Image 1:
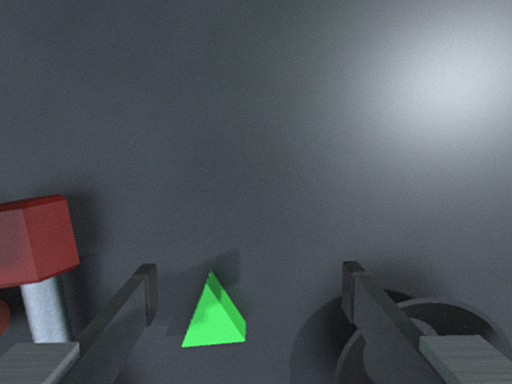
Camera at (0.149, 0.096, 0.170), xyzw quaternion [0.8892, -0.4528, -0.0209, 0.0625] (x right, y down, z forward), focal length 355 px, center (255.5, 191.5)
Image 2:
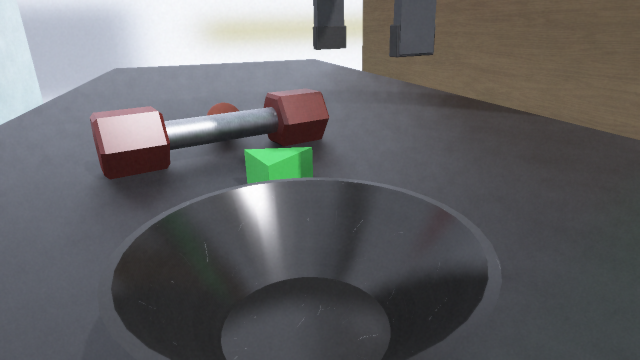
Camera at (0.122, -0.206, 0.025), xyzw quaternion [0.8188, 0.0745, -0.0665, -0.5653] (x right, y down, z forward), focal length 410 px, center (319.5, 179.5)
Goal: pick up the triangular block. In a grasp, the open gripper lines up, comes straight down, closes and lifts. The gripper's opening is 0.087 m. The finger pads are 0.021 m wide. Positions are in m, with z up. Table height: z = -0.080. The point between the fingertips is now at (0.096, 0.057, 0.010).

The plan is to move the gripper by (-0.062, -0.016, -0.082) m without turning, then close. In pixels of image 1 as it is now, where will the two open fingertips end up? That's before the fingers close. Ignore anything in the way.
(157, 321) and (277, 319)

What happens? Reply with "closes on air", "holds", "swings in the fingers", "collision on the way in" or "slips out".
holds

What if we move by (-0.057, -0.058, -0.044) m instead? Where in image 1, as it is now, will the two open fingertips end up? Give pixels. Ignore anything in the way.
(201, 382) and (340, 379)

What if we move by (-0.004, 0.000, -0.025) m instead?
(165, 274) and (325, 272)

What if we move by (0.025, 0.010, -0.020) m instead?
(178, 223) and (346, 221)

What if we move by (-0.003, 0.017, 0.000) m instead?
(123, 272) and (308, 270)
